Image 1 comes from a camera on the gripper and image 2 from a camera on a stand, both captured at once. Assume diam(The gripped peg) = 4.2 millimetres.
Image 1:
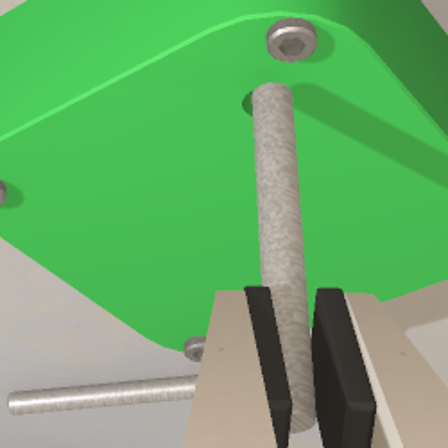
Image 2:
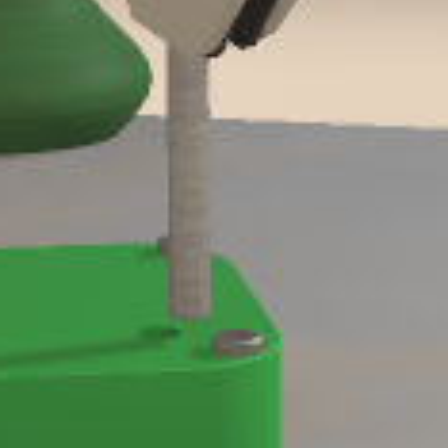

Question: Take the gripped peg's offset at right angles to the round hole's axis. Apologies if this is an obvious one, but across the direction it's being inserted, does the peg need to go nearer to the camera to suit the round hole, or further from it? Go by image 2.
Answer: further
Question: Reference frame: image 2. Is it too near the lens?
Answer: Yes
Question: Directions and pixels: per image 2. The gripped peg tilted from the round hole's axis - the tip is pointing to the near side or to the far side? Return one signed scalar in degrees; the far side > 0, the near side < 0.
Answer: 0
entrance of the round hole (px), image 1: [265, 103]
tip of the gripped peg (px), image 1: [271, 94]
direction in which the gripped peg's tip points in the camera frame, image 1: [0.01, -0.84, 0.54]
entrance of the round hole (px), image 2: [156, 332]
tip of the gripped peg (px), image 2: [189, 316]
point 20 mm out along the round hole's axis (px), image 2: [155, 139]
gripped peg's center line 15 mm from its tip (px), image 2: [188, 170]
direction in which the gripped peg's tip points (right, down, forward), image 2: [0.02, 0.97, 0.23]
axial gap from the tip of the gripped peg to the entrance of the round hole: 0.23 cm
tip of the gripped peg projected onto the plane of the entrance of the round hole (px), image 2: [189, 338]
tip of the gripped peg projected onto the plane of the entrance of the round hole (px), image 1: [270, 78]
